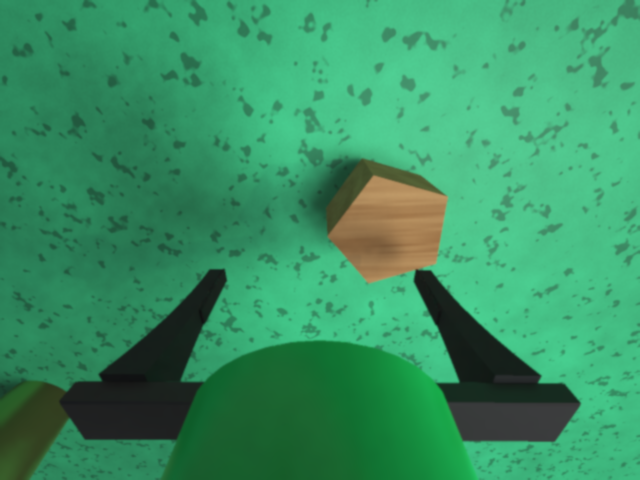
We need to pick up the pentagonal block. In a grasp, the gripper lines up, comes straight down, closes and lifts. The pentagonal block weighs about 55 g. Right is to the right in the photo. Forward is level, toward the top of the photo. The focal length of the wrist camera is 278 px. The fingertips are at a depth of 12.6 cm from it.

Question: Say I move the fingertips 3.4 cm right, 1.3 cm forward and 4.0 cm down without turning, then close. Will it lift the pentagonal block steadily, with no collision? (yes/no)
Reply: yes

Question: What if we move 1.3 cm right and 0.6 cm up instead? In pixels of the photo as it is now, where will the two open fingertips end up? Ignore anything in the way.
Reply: (252, 282) and (448, 283)

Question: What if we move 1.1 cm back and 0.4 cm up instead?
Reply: (227, 299) and (413, 300)

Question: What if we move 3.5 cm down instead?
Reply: (244, 239) and (395, 239)

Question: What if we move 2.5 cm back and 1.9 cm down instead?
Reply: (243, 291) and (396, 292)

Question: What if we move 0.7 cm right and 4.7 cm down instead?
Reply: (261, 230) and (403, 230)

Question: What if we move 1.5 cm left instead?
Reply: (193, 274) and (380, 275)

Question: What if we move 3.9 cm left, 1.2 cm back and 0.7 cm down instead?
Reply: (155, 286) and (327, 287)
